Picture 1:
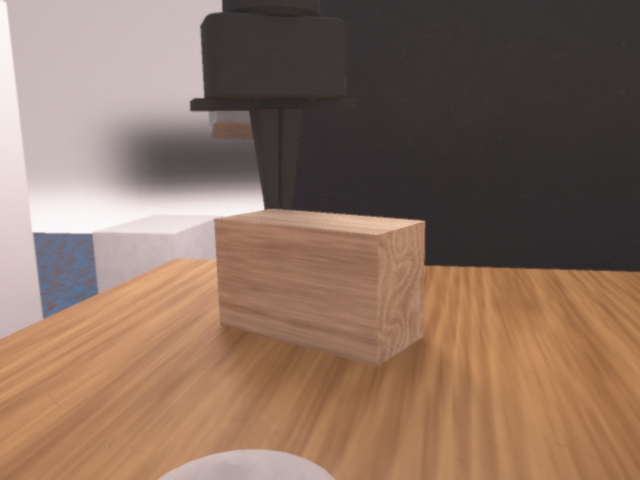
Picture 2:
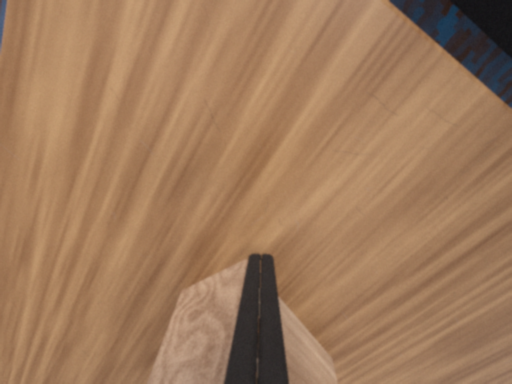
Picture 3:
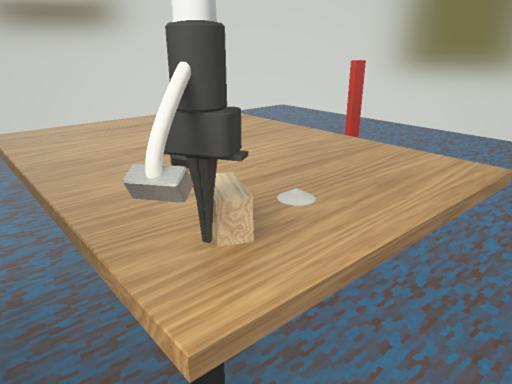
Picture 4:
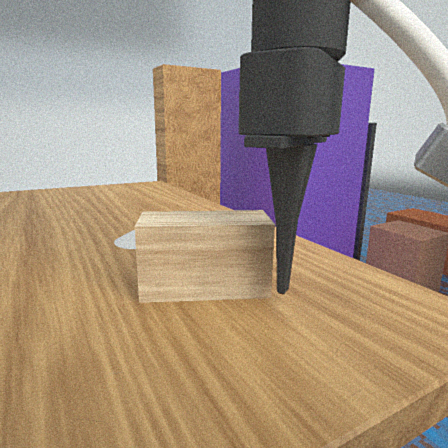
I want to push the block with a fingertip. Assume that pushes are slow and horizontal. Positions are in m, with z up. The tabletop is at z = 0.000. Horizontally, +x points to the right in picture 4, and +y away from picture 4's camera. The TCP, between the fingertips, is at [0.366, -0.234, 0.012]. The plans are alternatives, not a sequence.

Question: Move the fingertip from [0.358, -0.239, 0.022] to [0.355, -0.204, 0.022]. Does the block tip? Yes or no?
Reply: No

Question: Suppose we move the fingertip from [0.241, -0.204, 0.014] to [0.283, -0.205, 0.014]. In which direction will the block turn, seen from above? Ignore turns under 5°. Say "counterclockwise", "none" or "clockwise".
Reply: none

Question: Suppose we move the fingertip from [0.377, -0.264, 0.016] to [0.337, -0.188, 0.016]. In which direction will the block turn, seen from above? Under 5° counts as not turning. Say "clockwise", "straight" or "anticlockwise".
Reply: anticlockwise

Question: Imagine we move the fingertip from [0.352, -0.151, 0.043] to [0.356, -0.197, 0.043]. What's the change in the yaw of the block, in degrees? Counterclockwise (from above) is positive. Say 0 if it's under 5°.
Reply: -20

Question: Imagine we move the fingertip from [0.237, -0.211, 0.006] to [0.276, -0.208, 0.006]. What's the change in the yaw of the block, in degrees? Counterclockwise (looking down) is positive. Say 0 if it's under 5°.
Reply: 0

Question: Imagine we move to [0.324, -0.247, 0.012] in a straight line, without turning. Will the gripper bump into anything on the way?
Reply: No

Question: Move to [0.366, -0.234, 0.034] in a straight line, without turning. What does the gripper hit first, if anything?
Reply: Nothing

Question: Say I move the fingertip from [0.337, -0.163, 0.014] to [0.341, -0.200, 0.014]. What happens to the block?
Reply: It slides, and turns clockwise by about 25° (seen from above).

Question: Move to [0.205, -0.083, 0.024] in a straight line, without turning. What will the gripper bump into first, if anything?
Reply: The block

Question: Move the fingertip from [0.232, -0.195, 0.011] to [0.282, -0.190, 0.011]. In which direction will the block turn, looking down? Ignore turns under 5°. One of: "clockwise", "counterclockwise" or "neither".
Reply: clockwise

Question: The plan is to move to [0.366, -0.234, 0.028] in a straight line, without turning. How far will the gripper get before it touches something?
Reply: All the way

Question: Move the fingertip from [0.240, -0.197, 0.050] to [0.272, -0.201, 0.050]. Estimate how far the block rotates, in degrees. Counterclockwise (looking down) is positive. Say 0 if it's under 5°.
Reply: 0

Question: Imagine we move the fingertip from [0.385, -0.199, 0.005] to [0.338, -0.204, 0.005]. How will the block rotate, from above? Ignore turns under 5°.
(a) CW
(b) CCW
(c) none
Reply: c
